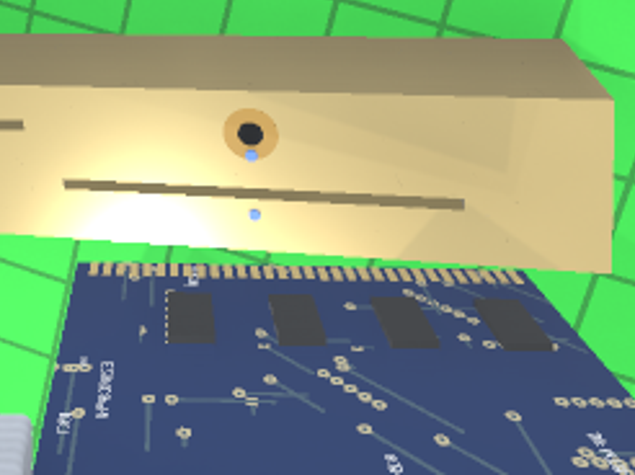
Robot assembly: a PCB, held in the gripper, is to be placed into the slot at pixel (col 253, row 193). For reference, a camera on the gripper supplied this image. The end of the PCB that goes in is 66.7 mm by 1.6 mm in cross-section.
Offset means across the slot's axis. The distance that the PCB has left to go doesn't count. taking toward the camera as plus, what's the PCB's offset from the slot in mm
-3.0 mm

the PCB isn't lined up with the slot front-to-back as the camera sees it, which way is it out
back, away from the camera

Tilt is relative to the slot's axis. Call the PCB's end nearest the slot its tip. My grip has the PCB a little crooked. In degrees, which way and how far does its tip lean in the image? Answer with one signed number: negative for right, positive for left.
9°

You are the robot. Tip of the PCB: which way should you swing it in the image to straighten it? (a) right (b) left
a

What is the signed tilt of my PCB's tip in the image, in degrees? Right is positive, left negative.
-9°

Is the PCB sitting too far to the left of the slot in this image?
No

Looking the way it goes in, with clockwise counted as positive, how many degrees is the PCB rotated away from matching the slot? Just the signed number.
+3

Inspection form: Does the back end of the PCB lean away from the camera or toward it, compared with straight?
The back end leans 9° toward the camera.
